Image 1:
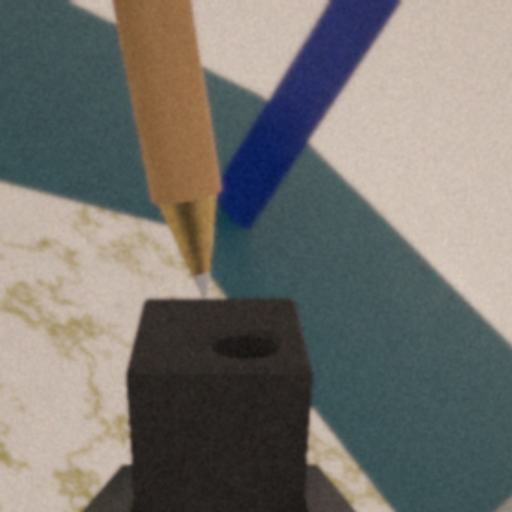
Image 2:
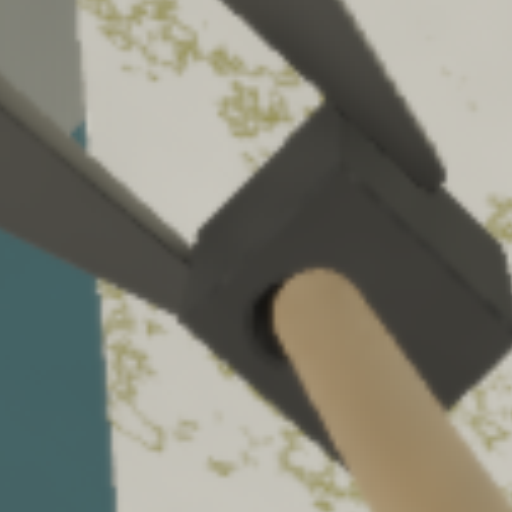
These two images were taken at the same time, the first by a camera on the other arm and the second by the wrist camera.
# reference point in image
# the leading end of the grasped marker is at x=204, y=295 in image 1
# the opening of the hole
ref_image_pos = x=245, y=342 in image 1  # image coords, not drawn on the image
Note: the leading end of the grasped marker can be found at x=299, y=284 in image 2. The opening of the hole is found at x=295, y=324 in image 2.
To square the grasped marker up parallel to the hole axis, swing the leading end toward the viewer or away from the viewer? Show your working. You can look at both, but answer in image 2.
Leading end at x=299, y=284
50 mm back along its center line: x=360, y=382
If it were straight, that would be at x=293, y=416
The difference has a component of 35.2 px toward the viewer
At about 8.14 px/mm, that's 35.2 / 8.14 = 4.3 mm
Its tail end leans asin(4.3 / 50) = 5° that way, so its leading end points away from the viewer
Answer: toward
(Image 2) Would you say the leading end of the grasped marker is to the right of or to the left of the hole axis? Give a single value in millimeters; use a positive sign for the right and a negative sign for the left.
0.3
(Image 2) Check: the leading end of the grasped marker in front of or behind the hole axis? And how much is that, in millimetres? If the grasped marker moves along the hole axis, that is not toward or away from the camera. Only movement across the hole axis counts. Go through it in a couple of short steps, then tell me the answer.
Image 2: leading end at x=299, y=284, hole at x=295, y=324
Image 1: leading end at x=204, y=295, hole at x=245, y=342
Let g be the gap along the axis, d the offset away from image 2's camera, and s the offset to the right in image 2
s ≈ 0.3 mm
In image 2 it looks -5.5 mm out along the axis: 0.32 g + 0.95 d = -5.5
In image 1 it looks 8.1 mm out along the axis: 0.92 g + 0.26 d + 0.29 s = 8.1
Solving: g = 11.4 mm, d = -9.6 mm
Answer: 9.6 mm in front
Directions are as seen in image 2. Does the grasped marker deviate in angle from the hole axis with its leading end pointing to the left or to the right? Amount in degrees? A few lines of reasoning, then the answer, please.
Leading end at x=299, y=284
50 mm back along its center line: x=360, y=382
If it were straight, that would be at x=293, y=416
The difference has a component of 65.3 px to the right
At about 8.73 px/mm, that's 65.3 / 8.73 = 7.5 mm
Its tail end leans asin(7.5 / 50) = 9° that way, so its leading end points to the left
Answer: 9° left
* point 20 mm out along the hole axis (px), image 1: x=247, y=238
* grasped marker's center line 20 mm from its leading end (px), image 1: x=183, y=179
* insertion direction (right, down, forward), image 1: [0.00, 0.86, 0.51]
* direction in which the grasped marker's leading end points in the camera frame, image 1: [0.16, 0.88, 0.45]
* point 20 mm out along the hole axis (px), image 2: x=293, y=371
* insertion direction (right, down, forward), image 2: [-0.09, -0.42, 0.90]
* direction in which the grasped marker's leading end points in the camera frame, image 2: [-0.25, -0.34, 0.91]
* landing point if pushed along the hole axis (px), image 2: x=301, y=259
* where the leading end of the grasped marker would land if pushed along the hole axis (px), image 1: x=205, y=355
